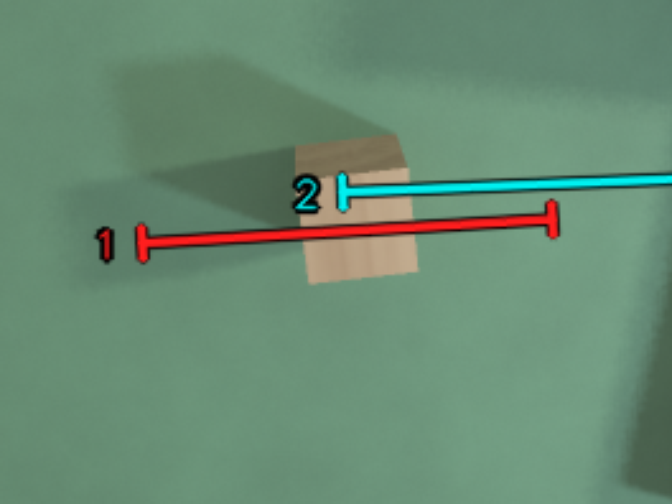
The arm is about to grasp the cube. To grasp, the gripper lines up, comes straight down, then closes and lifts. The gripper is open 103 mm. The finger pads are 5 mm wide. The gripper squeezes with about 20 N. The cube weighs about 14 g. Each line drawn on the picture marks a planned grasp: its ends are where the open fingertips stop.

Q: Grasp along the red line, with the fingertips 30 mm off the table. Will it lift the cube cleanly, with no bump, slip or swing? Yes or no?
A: No
